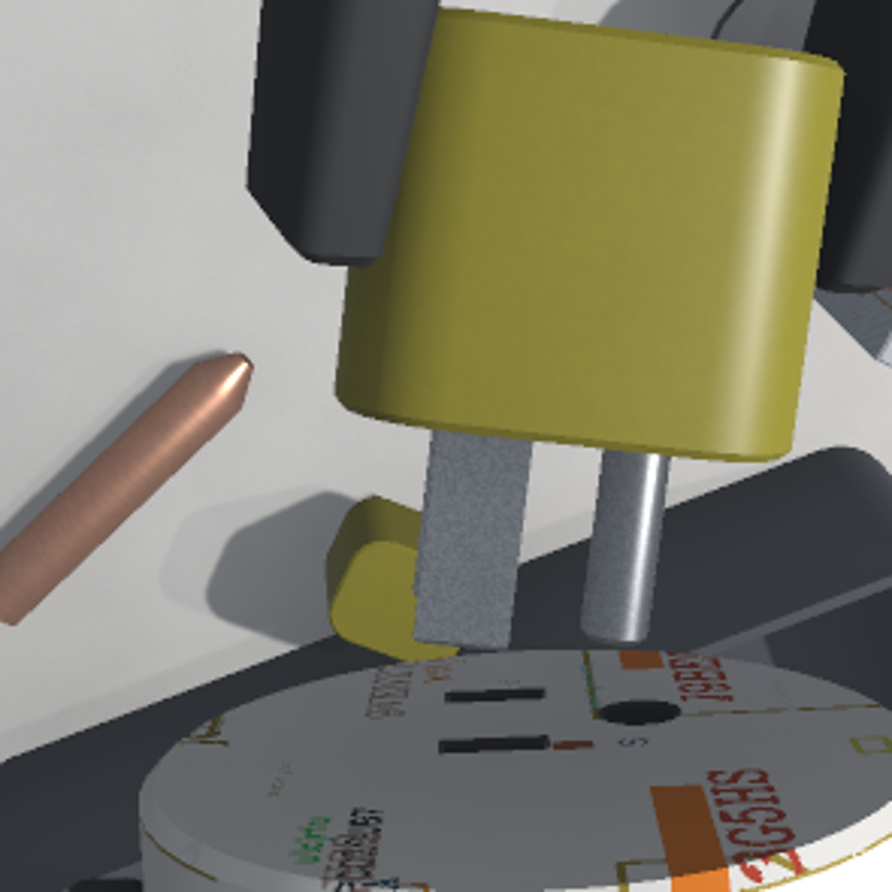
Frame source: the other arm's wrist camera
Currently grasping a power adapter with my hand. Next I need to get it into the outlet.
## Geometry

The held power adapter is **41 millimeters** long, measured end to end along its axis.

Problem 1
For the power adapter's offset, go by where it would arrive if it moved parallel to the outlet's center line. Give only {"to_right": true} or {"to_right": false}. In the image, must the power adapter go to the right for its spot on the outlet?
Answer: {"to_right": true}
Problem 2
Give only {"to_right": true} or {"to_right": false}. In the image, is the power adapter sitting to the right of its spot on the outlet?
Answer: {"to_right": false}
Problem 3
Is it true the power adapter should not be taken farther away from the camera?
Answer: No
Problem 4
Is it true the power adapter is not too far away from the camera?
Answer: Yes
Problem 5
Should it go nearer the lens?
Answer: No
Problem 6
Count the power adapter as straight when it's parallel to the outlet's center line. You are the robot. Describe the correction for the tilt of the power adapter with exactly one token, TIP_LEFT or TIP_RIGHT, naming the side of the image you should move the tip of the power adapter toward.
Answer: TIP_RIGHT
